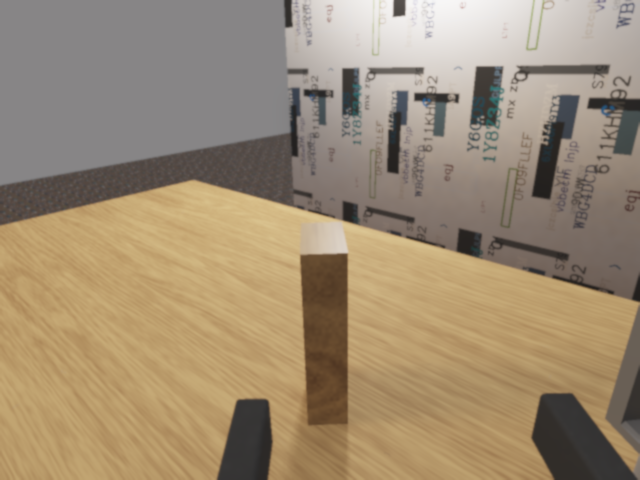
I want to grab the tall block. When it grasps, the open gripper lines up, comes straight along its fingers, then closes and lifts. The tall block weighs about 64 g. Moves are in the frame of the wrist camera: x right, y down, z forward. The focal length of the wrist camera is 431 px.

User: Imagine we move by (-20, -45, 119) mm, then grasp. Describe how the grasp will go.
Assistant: It's held firmly, and lifts cleanly.

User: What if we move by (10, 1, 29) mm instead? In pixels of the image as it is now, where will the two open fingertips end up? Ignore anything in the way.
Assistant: (314, 385) and (521, 381)

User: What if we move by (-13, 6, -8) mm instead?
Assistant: (213, 458) and (496, 453)

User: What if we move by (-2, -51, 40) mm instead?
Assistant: (278, 226) and (471, 222)

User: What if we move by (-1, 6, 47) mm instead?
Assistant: (282, 383) and (466, 379)

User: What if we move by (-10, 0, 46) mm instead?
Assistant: (259, 367) and (443, 363)

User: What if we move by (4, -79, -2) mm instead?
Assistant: (285, 112) and (552, 105)

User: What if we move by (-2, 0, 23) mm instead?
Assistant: (272, 389) and (489, 385)
